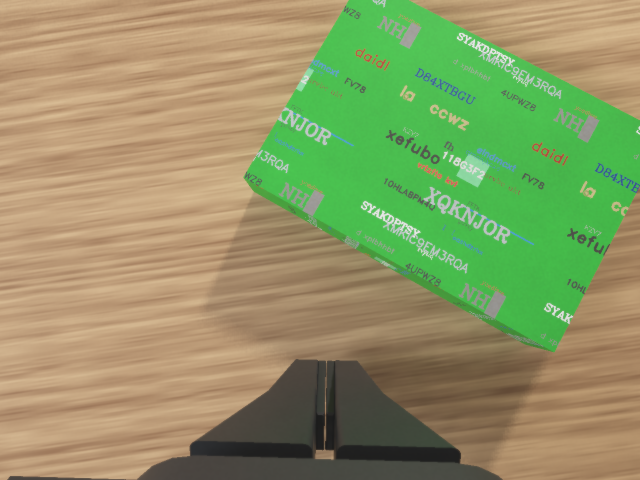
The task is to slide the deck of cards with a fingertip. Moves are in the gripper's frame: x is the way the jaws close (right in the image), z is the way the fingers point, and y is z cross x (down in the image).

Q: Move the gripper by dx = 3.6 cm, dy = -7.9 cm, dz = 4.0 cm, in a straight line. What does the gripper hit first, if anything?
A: The deck of cards

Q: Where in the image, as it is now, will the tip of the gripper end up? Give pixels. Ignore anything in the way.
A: (450, 79)

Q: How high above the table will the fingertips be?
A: 0.7 cm

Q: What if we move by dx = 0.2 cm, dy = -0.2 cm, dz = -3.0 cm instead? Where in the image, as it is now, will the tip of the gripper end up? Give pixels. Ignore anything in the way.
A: (335, 449)

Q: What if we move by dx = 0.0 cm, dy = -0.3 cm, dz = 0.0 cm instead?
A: (326, 368)

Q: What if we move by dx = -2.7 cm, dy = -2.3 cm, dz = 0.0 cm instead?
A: (226, 300)

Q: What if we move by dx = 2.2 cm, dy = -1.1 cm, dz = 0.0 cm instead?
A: (408, 343)

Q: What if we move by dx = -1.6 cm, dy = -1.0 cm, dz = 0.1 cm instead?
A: (266, 343)
